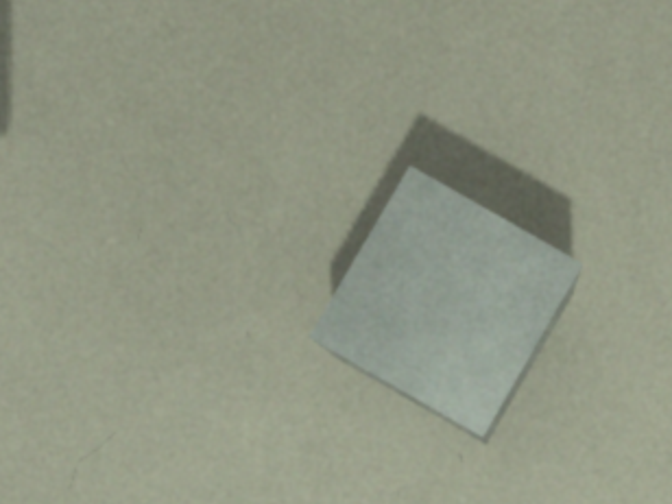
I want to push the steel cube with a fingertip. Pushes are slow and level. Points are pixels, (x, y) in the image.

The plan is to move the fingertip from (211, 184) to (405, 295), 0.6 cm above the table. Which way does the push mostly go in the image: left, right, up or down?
right

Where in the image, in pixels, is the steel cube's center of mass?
(450, 314)

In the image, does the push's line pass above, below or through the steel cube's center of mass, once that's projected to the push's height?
Through it

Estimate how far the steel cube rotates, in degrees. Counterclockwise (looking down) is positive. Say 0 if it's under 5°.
0
